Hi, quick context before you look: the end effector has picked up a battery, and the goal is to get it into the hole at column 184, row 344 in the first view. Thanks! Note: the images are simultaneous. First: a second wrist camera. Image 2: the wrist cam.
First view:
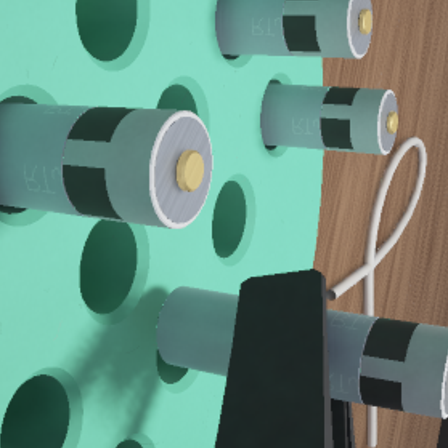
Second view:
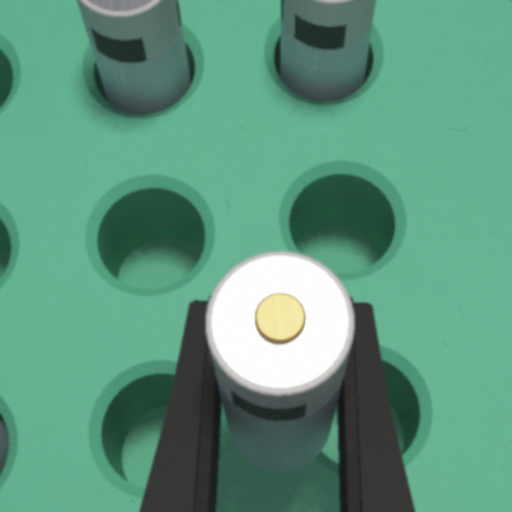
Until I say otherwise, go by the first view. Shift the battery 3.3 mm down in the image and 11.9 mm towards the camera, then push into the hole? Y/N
No. That move goes the wrong way. Move the battery 3.3 mm down in the image and 11.9 mm away from the camera. Then guide it straight in.
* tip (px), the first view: (176, 325)
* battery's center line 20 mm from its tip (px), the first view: (278, 344)
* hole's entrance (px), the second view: (364, 409)
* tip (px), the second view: (279, 419)
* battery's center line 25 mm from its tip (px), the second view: (279, 379)
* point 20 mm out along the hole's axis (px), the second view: (376, 378)
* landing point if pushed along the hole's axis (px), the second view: (279, 425)
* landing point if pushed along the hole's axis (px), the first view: (156, 320)
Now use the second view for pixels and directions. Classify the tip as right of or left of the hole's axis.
left
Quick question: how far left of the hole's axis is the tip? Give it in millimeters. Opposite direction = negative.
12.1
